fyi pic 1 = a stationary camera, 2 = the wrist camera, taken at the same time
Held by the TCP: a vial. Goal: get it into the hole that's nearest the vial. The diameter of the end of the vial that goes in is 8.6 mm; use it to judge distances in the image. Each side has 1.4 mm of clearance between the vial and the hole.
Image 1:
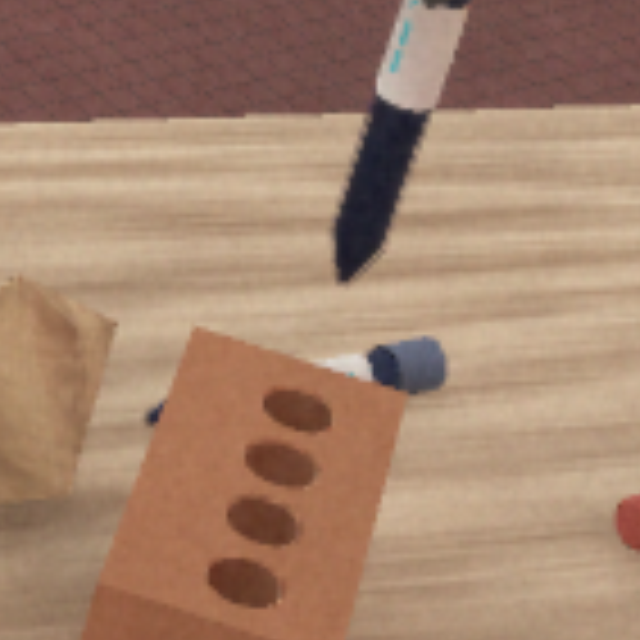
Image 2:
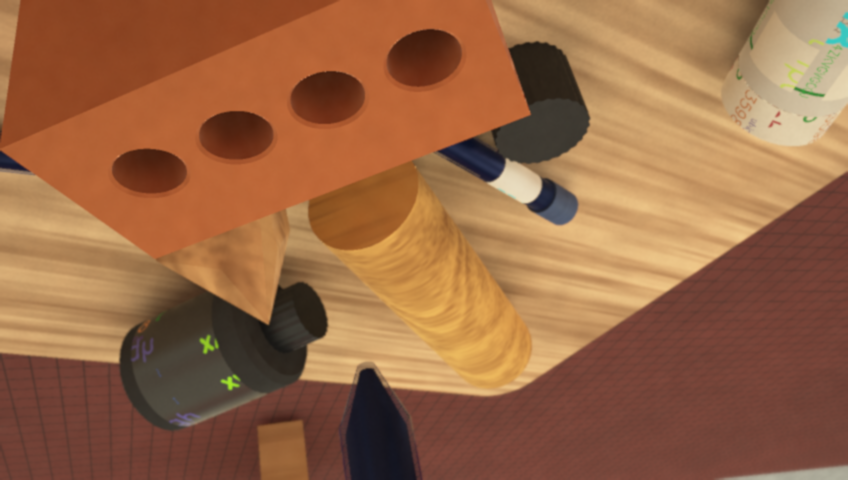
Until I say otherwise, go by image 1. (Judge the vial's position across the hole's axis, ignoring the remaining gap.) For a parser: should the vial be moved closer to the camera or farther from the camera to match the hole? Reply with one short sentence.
It should be moved closer to the camera.
